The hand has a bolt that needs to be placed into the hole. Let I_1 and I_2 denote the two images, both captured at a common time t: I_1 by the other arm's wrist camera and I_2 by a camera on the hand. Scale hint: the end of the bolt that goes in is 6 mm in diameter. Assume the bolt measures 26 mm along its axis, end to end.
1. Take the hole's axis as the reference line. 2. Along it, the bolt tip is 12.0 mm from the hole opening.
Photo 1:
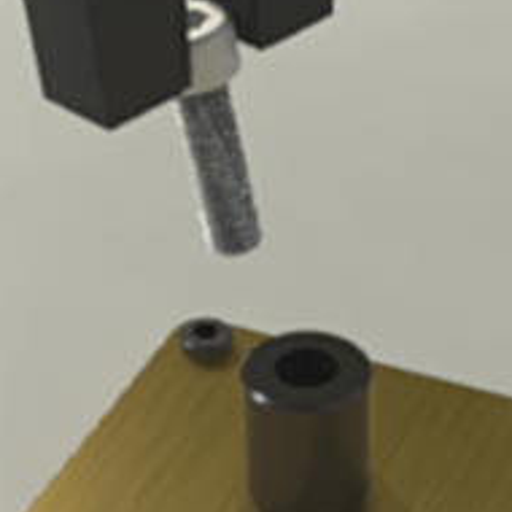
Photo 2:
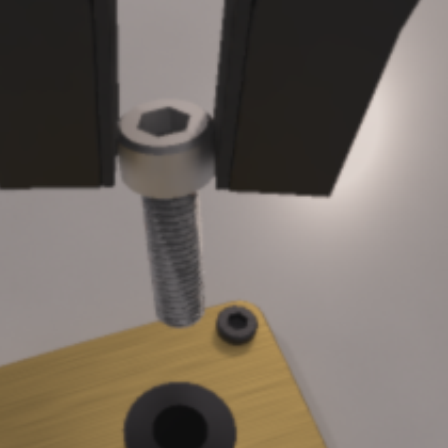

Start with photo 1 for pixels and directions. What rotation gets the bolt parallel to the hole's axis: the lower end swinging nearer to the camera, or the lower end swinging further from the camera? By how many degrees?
1° further
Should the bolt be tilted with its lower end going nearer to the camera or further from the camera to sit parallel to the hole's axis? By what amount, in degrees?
1° further
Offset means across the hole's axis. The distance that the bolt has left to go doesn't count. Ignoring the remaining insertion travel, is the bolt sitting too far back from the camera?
Yes.
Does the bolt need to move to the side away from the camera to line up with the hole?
No
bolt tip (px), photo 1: [236, 242]
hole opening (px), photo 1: [306, 367]
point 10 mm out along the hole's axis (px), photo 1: [305, 291]
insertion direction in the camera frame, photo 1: [0.02, 0.79, 0.61]
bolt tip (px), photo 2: [180, 310]
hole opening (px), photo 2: [180, 429]
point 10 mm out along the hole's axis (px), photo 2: [184, 390]
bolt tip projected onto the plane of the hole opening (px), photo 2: [176, 363]
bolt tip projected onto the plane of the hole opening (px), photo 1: [239, 333]
